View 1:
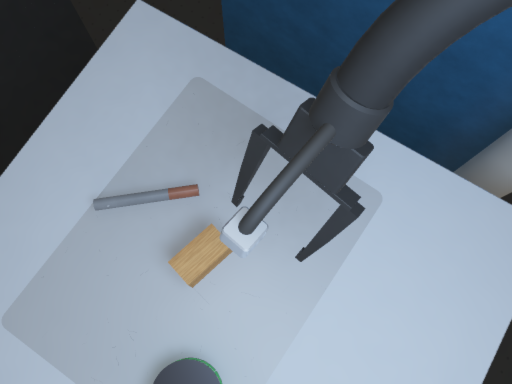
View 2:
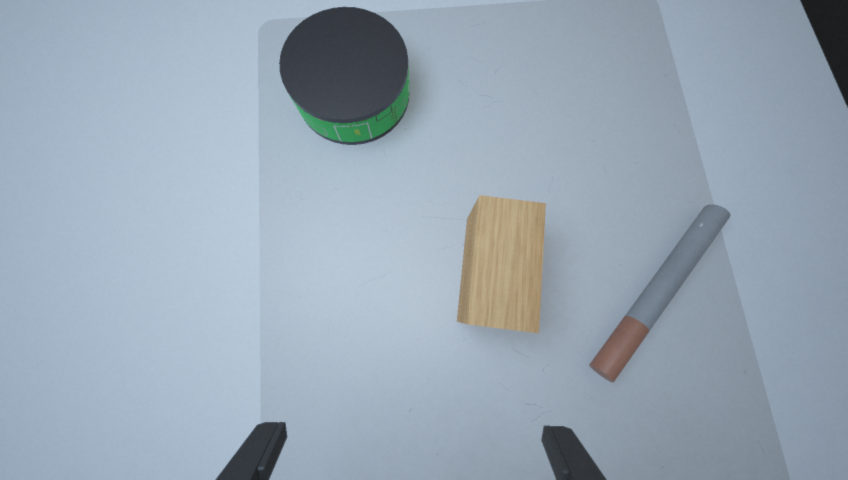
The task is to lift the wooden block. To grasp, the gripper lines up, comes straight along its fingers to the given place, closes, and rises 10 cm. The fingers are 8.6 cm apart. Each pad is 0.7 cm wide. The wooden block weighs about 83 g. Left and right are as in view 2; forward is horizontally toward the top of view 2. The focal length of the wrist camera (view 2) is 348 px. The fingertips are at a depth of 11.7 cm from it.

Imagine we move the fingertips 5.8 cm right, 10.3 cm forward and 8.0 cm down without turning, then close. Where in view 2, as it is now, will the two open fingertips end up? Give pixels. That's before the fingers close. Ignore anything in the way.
[440, 205] and [577, 208]

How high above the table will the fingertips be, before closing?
3.0 cm

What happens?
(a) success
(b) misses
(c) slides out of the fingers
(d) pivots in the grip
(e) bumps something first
a

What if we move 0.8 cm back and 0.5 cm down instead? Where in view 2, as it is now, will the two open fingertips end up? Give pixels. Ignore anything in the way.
[290, 447] and [538, 451]

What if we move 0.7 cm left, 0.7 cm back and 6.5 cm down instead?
[319, 400] and [485, 403]

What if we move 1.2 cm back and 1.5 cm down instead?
[299, 449] and [530, 452]

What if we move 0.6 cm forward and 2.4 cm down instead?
[309, 391] and [520, 394]

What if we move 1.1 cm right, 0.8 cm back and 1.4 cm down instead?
[328, 440] and [558, 443]

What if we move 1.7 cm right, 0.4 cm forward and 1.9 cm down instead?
[348, 402] and [565, 405]
